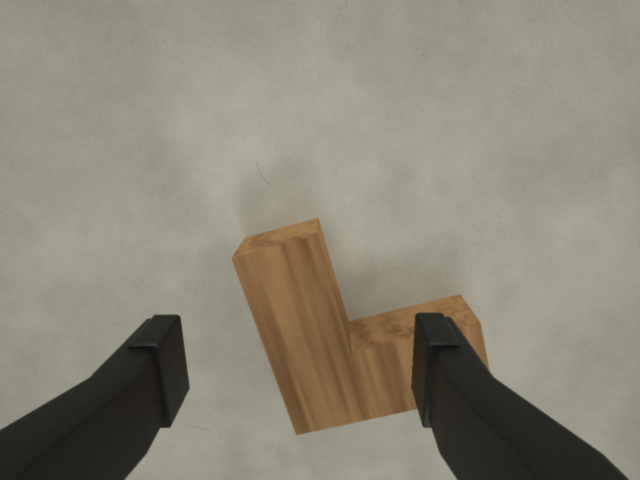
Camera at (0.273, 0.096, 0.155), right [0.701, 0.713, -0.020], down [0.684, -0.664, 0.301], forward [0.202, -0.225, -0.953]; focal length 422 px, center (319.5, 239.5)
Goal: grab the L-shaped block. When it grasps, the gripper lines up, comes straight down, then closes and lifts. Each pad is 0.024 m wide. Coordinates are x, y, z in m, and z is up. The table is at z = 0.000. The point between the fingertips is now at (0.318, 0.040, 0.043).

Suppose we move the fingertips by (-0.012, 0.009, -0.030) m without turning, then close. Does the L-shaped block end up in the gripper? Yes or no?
Yes

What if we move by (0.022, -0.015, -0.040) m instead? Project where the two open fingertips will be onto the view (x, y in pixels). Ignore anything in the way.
(234, 353) and (401, 352)

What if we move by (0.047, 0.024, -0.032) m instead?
(345, 344) and (525, 343)

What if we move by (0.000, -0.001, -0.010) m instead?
(194, 337) and (405, 336)

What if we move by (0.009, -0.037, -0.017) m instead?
(154, 402) and (342, 402)
